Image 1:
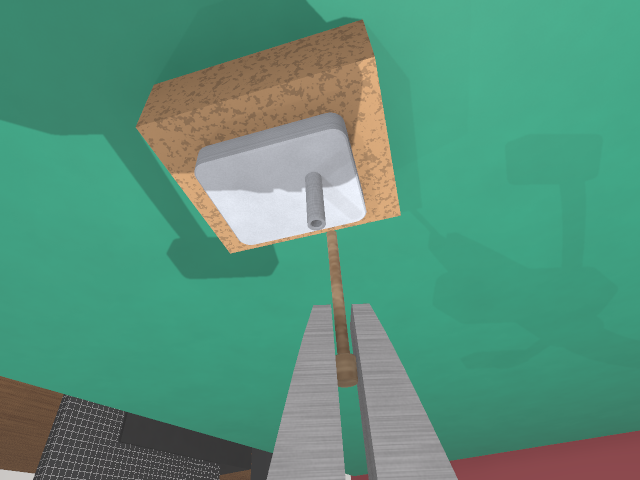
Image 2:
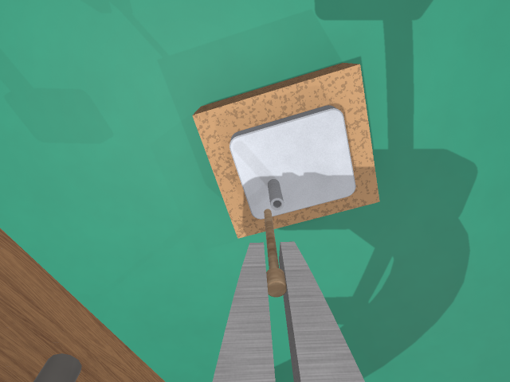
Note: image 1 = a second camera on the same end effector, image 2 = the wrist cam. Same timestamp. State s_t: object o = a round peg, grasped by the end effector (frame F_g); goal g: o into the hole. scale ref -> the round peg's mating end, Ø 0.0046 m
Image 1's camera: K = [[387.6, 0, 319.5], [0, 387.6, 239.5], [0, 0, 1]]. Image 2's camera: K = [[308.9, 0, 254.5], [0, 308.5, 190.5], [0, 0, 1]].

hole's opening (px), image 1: (316, 224)
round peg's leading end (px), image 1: (331, 233)
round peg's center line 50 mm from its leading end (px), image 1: (341, 333)
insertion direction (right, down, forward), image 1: [-0.06, -0.76, 0.64]
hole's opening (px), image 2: (277, 204)
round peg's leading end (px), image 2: (267, 212)
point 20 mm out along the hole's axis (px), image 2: (280, 219)
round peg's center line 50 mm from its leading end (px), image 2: (273, 261)
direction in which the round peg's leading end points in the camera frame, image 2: [-0.02, -0.40, 0.91]
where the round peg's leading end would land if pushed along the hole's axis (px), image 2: (267, 206)
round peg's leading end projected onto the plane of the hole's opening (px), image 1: (330, 221)

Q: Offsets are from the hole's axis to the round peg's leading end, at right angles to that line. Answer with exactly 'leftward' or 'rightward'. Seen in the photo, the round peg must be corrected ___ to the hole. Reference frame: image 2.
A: rightward

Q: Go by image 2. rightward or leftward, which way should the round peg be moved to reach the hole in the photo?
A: rightward

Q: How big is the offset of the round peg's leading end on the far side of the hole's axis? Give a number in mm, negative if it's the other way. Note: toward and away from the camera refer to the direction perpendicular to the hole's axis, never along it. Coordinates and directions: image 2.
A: +0.6

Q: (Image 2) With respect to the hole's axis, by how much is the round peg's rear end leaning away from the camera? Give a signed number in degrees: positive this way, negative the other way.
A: 0

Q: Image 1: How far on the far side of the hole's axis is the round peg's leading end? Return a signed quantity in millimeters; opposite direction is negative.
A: -1.1

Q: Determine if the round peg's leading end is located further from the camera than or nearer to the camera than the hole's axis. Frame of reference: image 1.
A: nearer
